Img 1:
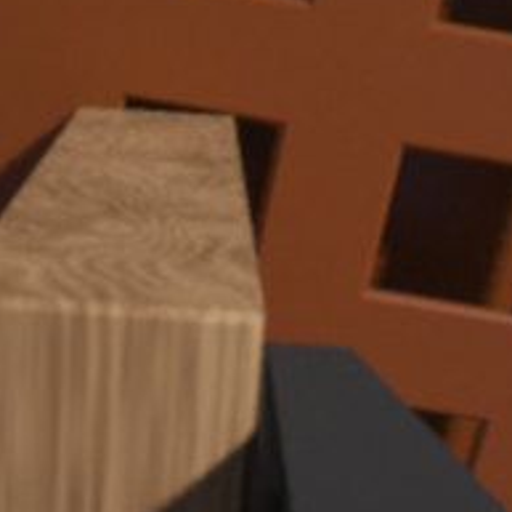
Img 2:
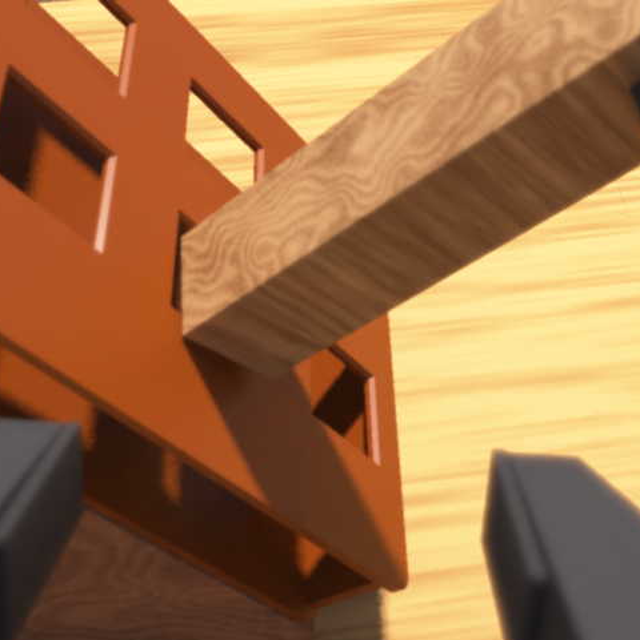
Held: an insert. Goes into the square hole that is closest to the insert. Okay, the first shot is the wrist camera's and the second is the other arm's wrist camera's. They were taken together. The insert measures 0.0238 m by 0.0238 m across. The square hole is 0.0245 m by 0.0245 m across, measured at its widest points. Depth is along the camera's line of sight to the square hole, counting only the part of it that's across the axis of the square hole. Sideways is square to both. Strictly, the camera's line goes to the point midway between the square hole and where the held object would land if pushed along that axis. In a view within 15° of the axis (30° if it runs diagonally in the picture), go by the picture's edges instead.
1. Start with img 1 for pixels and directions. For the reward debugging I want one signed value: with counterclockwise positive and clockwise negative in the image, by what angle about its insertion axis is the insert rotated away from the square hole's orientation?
7°

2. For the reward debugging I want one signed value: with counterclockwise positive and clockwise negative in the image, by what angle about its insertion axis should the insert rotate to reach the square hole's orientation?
-7°

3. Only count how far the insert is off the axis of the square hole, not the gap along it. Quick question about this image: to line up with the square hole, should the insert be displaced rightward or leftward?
It should be displaced rightward.

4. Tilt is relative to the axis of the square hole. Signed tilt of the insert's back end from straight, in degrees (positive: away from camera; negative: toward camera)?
-6°

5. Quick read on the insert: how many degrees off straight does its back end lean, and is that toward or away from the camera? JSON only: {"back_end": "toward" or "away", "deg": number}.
{"back_end": "toward", "deg": 6}
